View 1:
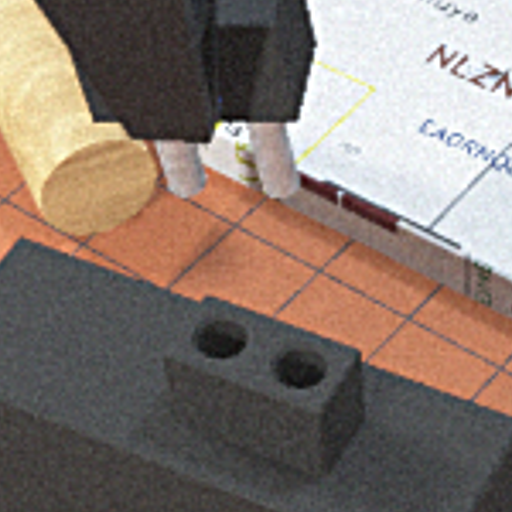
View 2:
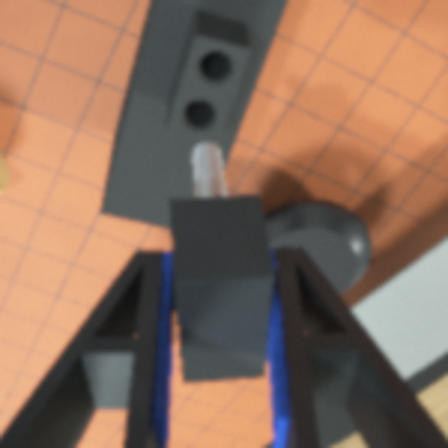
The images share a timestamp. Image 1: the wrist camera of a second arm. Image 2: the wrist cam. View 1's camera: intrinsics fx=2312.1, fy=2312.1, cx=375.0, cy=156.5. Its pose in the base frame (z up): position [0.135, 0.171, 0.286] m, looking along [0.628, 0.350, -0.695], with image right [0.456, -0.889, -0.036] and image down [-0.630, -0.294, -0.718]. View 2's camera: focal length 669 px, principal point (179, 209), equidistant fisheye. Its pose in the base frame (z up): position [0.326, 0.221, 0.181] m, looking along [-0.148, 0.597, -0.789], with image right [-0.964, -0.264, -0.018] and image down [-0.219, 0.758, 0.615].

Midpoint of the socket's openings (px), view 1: (261, 350)
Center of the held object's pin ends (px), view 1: (234, 183)
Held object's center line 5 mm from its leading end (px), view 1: (226, 156)
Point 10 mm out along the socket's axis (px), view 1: (256, 299)
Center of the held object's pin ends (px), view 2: (207, 179)
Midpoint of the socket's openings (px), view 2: (207, 91)
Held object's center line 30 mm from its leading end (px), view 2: (222, 318)
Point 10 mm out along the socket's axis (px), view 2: (208, 115)
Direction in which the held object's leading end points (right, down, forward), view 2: [-0.04, -0.69, 0.72]
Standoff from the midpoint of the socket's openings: 30.5 mm
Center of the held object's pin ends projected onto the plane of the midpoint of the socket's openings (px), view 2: (204, 96)
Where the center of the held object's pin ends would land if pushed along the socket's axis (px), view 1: (252, 346)

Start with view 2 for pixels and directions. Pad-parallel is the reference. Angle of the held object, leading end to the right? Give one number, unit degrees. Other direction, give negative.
-4

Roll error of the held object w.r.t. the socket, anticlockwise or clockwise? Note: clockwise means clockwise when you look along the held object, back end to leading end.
Anticlockwise

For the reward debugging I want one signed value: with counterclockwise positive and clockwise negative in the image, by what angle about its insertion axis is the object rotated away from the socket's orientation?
18°

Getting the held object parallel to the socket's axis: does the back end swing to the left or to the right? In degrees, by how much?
Left, 3 deg

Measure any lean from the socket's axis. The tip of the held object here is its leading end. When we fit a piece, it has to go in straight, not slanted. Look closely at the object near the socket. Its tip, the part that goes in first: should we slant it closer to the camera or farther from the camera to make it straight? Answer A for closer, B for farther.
B
